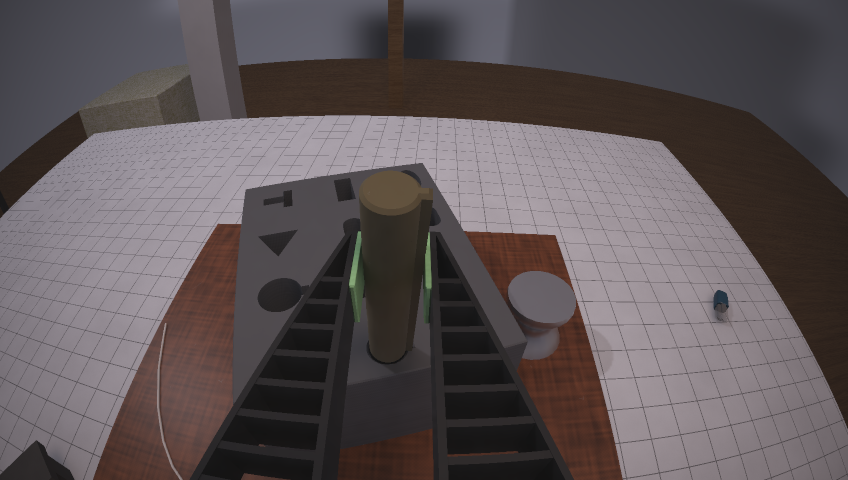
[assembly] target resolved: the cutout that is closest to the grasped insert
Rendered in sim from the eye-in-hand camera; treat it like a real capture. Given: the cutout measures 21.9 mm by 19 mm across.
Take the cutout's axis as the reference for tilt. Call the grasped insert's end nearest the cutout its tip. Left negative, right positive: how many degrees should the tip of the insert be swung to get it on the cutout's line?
1.8°
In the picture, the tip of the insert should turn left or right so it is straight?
right
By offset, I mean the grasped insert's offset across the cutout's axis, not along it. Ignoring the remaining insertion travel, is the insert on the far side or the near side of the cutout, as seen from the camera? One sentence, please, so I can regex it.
It is on the near side.
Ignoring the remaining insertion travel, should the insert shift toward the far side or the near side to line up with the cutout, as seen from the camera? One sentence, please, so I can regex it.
It should shift toward the far side.
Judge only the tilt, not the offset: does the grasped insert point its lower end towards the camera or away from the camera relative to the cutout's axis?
Away
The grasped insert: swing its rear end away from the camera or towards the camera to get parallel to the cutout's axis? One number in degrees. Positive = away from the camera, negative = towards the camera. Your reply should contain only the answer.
11.3
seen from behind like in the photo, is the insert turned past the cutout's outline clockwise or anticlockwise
clockwise
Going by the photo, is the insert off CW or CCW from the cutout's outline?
It's off 15.9° CW.
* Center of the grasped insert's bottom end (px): (387, 346)
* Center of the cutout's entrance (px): (387, 347)
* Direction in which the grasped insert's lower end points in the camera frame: [-0.08, 0.62, 0.78]
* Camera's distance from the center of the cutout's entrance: 20.0 cm
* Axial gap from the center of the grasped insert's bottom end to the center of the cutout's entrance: 2.5 mm
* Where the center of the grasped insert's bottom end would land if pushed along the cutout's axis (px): (387, 349)
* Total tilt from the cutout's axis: 11.4°
